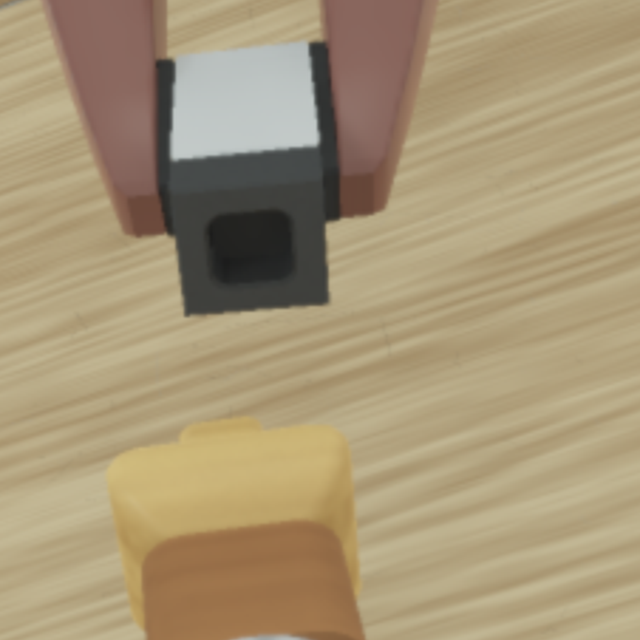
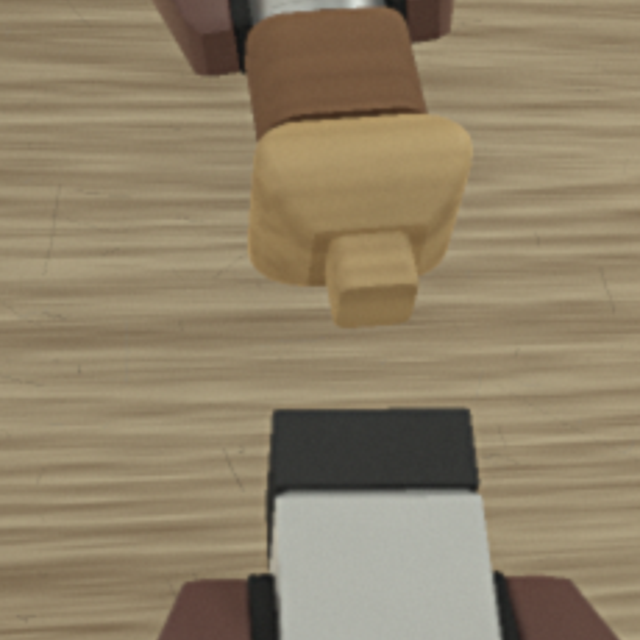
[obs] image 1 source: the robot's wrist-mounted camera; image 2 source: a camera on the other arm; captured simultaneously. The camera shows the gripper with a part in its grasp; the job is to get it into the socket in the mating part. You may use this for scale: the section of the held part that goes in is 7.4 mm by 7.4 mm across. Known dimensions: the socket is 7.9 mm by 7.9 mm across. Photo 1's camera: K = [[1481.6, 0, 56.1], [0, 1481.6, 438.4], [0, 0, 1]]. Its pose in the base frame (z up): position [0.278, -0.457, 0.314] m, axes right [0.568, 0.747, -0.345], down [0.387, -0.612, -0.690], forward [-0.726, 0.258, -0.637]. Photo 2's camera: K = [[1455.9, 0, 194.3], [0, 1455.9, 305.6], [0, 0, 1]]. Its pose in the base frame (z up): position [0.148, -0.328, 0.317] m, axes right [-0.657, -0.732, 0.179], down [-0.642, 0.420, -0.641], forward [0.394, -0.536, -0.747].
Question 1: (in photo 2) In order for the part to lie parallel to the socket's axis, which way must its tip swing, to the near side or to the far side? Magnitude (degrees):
3 degrees to the near side
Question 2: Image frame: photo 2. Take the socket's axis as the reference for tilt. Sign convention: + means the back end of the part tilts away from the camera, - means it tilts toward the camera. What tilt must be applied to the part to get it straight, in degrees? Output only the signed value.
+3
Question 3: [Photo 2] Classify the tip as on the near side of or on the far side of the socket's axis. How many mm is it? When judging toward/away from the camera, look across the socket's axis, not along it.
9.5 mm to the far side
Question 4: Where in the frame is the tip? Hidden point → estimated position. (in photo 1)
x=223, y=451
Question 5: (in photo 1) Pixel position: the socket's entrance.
x=251, y=250
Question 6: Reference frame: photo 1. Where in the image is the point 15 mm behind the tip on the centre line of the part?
x=239, y=555
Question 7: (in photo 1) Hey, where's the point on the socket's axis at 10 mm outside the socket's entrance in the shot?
x=252, y=305
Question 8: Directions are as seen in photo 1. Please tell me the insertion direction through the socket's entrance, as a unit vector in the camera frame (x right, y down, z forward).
[0.09, -0.61, 0.79]
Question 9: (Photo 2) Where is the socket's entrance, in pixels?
x=362, y=453
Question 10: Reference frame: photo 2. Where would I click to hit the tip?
x=376, y=306
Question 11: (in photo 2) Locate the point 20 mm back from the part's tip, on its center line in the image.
x=342, y=134
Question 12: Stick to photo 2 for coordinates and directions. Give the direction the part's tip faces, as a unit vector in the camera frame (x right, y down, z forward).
[0.10, 0.84, -0.53]
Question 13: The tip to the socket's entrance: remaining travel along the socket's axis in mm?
20.0 mm
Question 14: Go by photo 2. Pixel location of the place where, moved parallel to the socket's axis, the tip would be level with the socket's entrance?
x=394, y=504
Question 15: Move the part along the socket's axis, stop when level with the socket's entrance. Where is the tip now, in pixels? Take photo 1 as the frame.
x=223, y=330
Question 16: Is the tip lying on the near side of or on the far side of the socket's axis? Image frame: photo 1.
Far side
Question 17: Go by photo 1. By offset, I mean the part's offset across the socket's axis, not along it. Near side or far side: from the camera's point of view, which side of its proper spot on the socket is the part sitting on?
Far side
